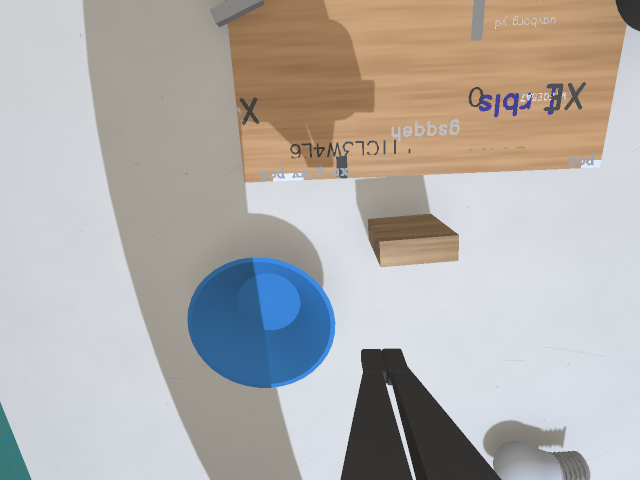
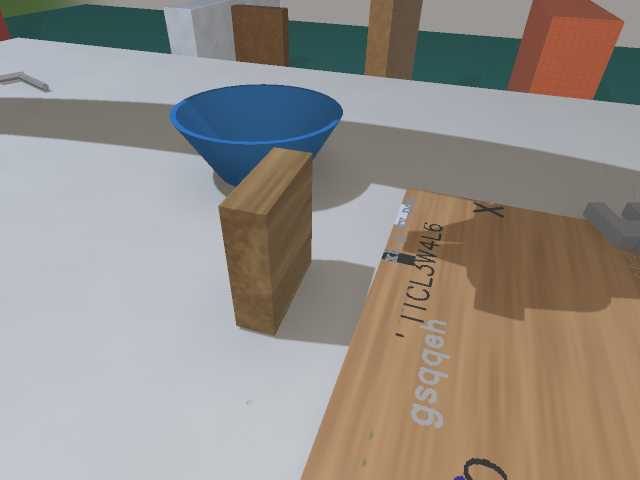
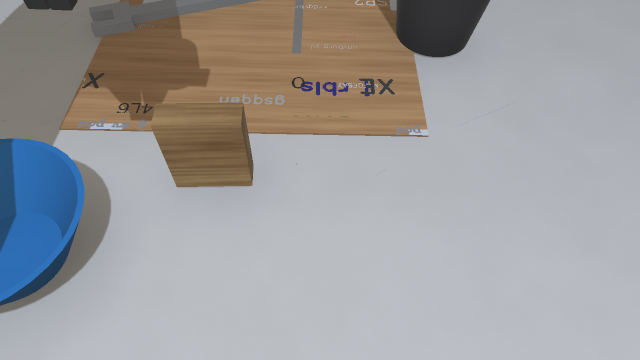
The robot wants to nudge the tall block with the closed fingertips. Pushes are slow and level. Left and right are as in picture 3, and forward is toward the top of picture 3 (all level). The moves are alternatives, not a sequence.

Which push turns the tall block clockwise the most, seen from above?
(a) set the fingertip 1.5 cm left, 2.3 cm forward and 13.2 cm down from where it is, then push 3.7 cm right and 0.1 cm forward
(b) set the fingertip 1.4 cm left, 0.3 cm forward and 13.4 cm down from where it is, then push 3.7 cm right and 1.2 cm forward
(a)
